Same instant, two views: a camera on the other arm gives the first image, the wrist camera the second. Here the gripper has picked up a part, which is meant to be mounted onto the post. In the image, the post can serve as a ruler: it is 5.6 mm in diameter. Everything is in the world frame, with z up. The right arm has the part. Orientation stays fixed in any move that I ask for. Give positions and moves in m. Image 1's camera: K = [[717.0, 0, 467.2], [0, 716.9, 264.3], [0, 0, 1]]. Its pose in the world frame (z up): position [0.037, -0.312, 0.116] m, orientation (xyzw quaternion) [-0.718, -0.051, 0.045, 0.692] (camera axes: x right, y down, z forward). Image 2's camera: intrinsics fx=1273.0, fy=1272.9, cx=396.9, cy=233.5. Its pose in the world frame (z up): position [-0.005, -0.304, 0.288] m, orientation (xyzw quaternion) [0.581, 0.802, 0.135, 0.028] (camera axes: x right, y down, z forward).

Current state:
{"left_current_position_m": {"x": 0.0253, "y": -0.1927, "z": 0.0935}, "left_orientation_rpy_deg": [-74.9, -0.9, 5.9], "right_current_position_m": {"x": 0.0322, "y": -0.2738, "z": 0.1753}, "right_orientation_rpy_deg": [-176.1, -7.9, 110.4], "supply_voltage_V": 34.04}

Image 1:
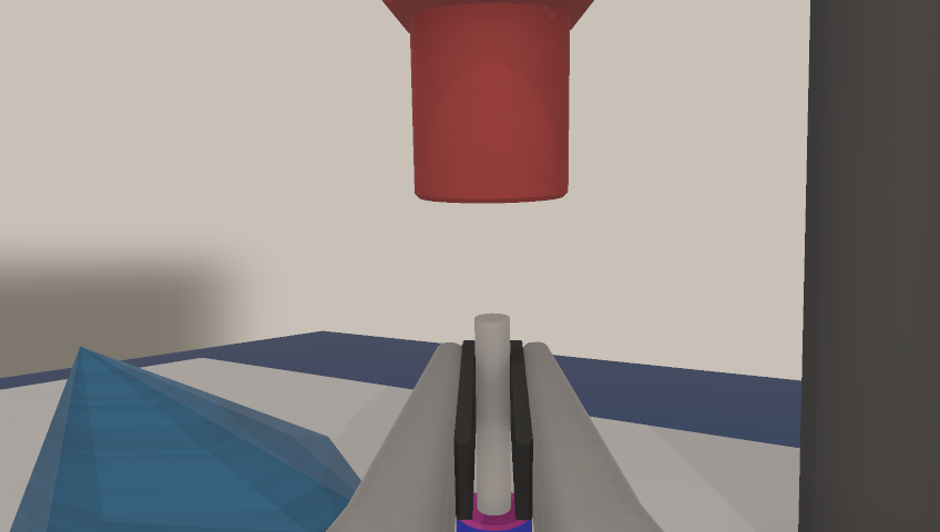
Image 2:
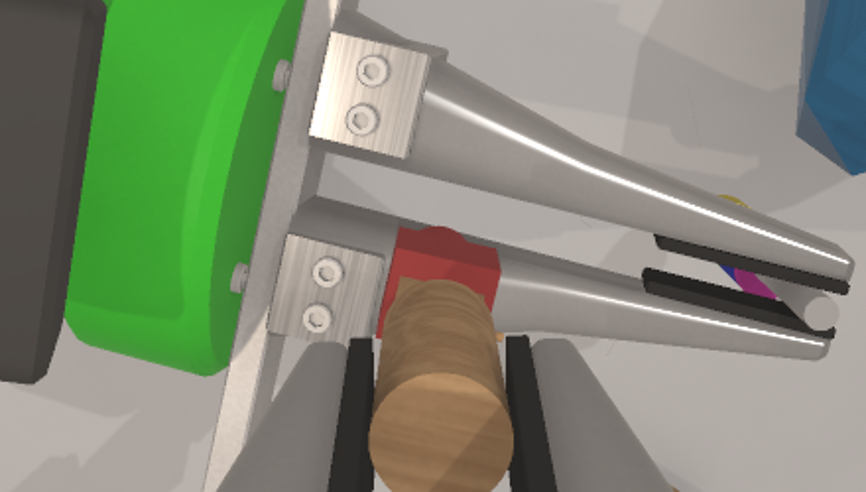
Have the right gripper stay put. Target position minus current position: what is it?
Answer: {"x": 0.0000, "y": 0.0000, "z": 0.0000}

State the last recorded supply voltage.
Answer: 34.04 V
